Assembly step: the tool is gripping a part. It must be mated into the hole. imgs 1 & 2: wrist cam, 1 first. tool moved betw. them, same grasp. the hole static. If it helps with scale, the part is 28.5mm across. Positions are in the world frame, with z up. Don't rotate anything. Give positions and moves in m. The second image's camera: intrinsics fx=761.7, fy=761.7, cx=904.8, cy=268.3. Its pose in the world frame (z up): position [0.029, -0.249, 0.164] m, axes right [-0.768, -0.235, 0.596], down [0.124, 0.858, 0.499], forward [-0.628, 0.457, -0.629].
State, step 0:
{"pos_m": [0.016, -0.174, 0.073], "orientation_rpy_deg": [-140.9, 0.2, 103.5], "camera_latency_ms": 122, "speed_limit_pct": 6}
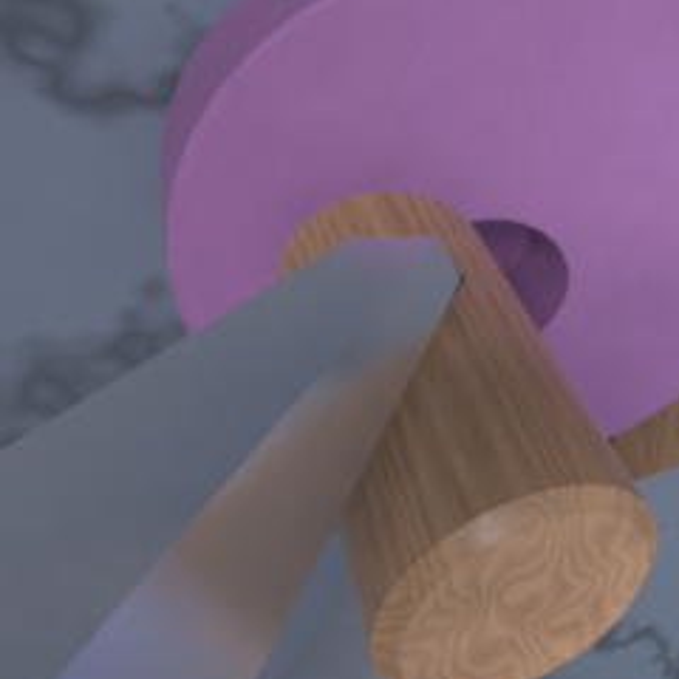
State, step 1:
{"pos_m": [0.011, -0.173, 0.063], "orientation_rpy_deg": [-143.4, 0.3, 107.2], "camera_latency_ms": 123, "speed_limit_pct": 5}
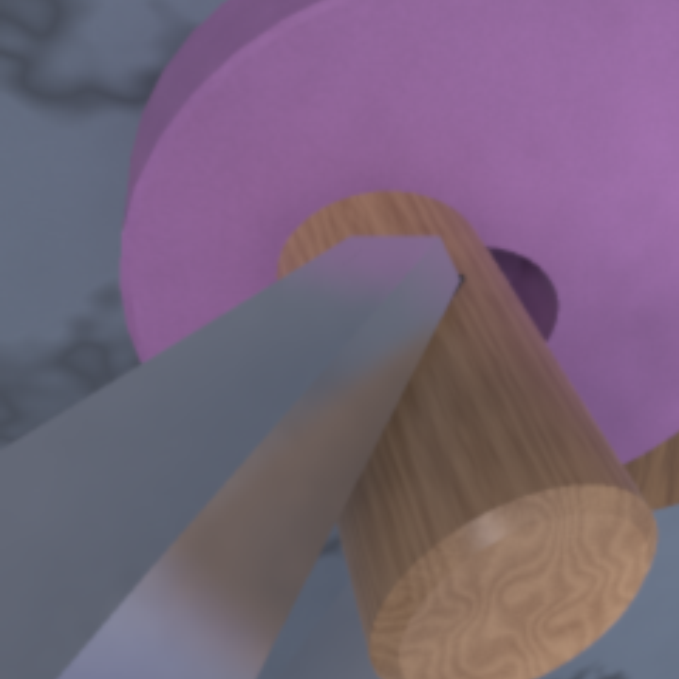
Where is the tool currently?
[0.011, -0.173, 0.063]
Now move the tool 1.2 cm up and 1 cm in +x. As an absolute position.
[0.021, -0.173, 0.075]
